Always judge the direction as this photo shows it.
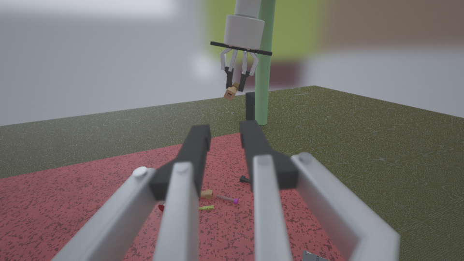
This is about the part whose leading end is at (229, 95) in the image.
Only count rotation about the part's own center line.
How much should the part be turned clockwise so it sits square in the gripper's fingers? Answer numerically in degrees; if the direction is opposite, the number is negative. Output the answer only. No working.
-16

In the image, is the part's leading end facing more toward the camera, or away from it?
toward
